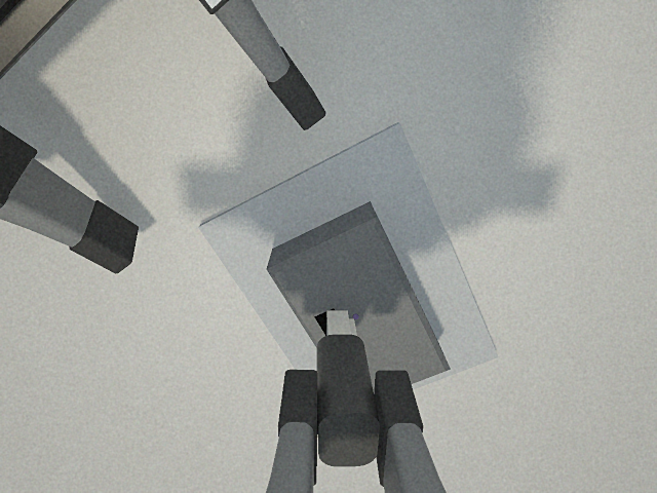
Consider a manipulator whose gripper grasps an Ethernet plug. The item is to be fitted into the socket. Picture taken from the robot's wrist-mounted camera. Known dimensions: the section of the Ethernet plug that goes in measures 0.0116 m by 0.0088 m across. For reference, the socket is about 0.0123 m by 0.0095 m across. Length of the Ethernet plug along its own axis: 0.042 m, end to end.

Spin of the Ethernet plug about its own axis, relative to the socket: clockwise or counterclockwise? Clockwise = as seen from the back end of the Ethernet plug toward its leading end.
clockwise
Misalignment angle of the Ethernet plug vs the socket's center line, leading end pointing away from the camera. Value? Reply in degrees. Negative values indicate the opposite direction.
-2
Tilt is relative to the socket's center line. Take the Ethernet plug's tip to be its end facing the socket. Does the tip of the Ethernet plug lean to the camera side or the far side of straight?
It leans to the camera side, by 2°.
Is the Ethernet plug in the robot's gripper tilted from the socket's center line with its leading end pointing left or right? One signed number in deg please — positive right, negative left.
-1
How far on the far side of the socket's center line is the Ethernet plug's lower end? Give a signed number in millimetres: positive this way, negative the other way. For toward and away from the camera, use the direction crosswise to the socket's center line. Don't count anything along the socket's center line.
-2.6
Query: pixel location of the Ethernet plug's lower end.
(336,325)
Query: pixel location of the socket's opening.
(332,326)
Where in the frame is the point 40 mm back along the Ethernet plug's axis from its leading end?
(347,433)
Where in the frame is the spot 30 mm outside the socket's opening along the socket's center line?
(335,395)
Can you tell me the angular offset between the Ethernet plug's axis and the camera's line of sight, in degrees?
37°
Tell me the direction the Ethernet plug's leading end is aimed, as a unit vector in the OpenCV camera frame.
[-0.03, -0.40, 0.91]
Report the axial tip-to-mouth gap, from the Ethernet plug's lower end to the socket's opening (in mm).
3.1 mm
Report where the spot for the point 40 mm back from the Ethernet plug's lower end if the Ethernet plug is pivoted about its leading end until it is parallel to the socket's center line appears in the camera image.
(343,430)
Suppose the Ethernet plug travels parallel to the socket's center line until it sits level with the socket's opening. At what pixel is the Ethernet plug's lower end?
(336,319)
